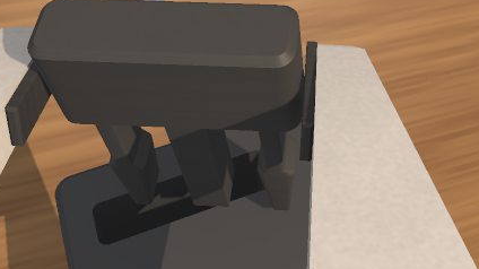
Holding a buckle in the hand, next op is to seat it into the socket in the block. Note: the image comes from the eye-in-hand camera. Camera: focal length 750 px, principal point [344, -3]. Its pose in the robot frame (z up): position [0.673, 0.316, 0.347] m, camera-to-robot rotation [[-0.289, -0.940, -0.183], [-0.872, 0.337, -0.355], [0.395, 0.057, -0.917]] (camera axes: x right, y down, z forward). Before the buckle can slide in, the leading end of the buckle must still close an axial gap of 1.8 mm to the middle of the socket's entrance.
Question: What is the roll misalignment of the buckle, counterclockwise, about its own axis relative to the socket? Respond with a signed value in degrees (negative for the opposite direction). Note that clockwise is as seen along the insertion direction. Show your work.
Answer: Across its tip, its midline runs from [139, 185] to [291, 191]
Matched to the socket, that would run from [139, 217] to [287, 161]
So it's rolled about 26° clockwise
Answer: -26

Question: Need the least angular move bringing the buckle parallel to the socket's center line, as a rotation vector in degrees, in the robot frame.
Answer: [3, -1, -3]

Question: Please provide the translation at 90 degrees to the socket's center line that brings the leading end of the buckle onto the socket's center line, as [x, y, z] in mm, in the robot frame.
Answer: [1.4, 4.7, -1.6]

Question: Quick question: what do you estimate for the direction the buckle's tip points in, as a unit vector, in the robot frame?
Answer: [-0.74, -0.07, -0.67]

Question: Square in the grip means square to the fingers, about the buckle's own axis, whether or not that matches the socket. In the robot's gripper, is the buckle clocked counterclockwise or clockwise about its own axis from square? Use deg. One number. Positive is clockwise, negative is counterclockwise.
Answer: 2

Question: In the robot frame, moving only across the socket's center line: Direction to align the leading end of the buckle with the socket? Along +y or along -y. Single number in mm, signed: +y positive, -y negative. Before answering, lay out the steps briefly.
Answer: Move right ≈ -5.1 mm, along [-0.14, -0.98, 0.15]
Move farther from the camera ≈ 1.1 mm, along [0.66, -0.21, -0.72]
y: -5.1 × -0.98 + 1.1 × -0.21 = 4.8 mm
Answer: 4.8

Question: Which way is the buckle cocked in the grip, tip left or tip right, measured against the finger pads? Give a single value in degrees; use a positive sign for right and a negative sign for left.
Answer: 5
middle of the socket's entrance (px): [184, 195]
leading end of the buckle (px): [215, 188]
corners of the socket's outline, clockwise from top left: [90, 205], [261, 147], [276, 185], [99, 247]
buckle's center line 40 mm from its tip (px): [170, 48]
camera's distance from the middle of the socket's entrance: 13.4 cm
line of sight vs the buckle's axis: 27°
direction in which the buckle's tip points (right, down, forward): [0.01, 0.64, 0.77]
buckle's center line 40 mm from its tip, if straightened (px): [191, 43]
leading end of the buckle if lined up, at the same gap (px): [183, 190]
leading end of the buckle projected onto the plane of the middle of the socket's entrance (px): [216, 193]
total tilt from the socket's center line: 4°
